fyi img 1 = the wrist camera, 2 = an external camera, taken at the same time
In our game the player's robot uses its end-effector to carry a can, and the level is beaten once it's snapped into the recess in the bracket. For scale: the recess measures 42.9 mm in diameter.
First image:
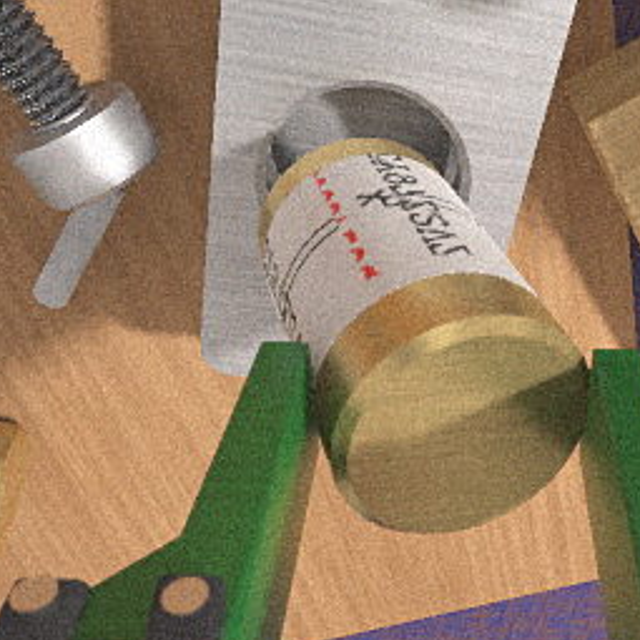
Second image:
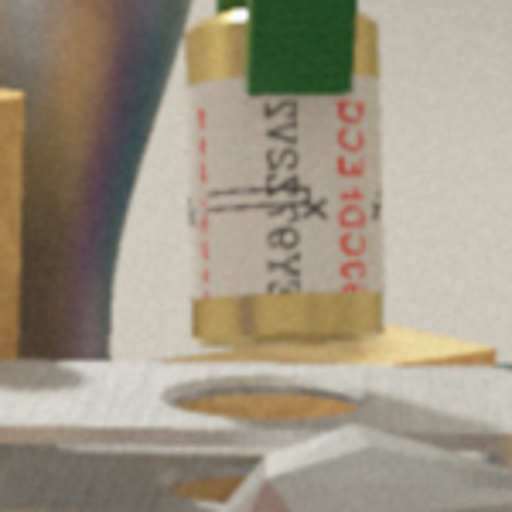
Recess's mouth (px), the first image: (365, 185)
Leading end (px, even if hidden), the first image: (356, 228)
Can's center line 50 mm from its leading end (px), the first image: (430, 365)
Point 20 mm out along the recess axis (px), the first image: (369, 229)
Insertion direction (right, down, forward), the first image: [-0.13, -0.57, 0.81]
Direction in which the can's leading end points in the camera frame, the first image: [-0.34, -0.55, 0.76]
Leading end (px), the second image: (287, 345)
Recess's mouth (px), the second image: (266, 396)
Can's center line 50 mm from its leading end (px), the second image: (282, 113)
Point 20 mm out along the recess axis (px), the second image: (267, 305)
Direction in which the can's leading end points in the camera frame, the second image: [0.03, 1.00, 0.05]
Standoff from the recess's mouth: 11.7 mm
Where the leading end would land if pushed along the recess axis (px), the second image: (286, 398)
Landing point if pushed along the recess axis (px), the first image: (354, 203)

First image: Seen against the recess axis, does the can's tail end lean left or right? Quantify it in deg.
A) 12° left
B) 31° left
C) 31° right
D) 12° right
D

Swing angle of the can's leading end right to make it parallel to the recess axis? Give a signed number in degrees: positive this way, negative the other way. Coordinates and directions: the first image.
12

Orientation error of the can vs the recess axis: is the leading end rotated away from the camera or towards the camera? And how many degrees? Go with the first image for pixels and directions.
0°

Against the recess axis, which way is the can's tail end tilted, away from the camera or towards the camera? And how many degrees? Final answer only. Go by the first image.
0°

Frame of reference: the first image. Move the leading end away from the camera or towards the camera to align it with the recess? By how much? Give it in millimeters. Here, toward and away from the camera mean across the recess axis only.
Towards, 4.1 mm

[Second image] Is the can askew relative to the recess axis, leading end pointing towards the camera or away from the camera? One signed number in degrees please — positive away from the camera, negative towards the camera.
-12

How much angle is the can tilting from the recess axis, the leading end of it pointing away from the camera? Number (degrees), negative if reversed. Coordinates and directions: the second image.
-12
